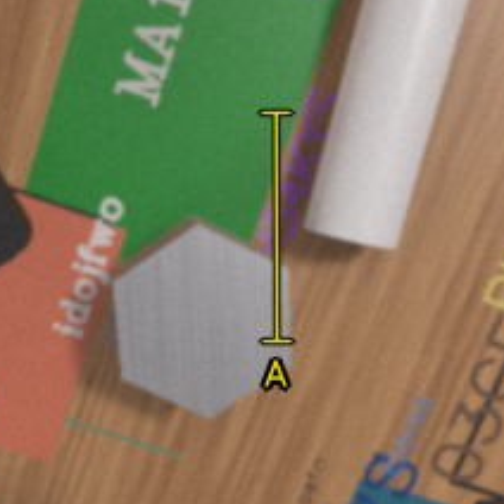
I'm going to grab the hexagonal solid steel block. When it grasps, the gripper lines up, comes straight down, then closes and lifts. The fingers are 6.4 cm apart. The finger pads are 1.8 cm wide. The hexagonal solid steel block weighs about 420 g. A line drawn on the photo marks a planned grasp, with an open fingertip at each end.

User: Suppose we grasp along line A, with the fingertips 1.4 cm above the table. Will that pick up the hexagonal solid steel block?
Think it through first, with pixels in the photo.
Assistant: Open fingertips: [276, 112] and [277, 341]
Way in: a finger hits the hexagonal solid steel block at [255, 357].
Answer: No
